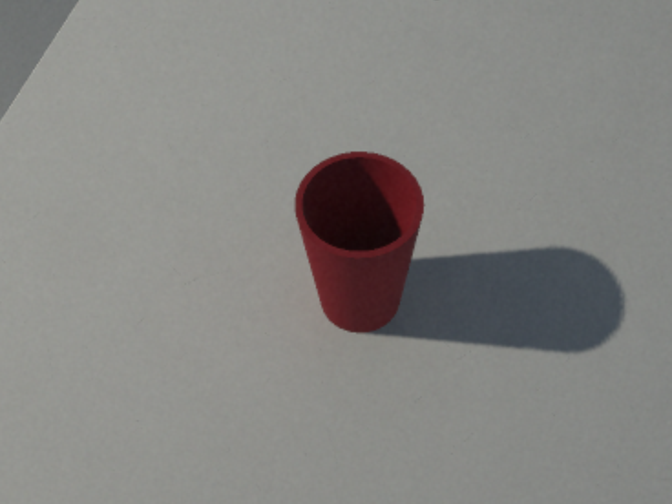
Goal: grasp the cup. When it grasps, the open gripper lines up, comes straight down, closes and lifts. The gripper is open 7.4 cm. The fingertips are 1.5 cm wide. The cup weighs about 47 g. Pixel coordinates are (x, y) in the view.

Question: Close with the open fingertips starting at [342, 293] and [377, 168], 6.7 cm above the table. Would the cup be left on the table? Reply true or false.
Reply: false
